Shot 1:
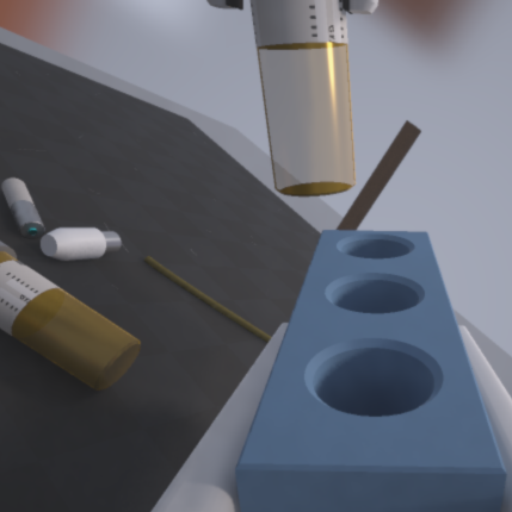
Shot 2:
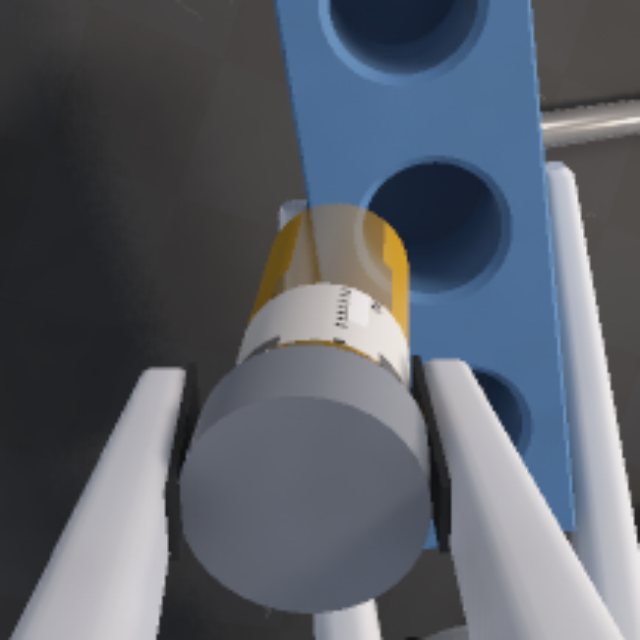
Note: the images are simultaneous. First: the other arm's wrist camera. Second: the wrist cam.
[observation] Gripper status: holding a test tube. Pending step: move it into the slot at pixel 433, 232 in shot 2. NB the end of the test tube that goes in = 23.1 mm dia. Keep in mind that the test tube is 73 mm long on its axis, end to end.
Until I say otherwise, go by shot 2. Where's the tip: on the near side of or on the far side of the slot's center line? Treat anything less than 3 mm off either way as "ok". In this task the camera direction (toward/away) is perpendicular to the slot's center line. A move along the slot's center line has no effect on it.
Near side
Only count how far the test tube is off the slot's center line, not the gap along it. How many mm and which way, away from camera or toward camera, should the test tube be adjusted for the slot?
6.5 mm away from the camera.
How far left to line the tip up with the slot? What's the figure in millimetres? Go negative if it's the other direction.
-17.4
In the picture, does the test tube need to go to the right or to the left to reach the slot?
It needs to go to the right.
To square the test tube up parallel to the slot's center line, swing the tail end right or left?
Right
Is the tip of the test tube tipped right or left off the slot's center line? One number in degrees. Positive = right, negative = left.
3.4
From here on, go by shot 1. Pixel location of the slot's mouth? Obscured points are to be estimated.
(374, 291)
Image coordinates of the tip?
(316, 188)
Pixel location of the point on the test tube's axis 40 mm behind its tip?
(300, 29)
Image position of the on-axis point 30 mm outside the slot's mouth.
(376, 191)
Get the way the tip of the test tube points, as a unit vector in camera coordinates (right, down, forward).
[0.04, 0.91, 0.42]
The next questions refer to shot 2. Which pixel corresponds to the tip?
(338, 267)
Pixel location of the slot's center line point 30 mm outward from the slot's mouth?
(448, 291)
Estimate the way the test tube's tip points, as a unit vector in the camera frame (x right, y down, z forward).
[0.08, -0.39, 0.92]
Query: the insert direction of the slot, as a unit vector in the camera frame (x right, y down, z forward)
[0.02, -0.39, 0.92]
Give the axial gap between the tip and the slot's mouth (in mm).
29.0 mm
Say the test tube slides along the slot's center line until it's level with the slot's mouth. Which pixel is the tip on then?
(336, 213)
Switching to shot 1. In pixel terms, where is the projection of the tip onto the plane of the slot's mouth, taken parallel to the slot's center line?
(319, 281)
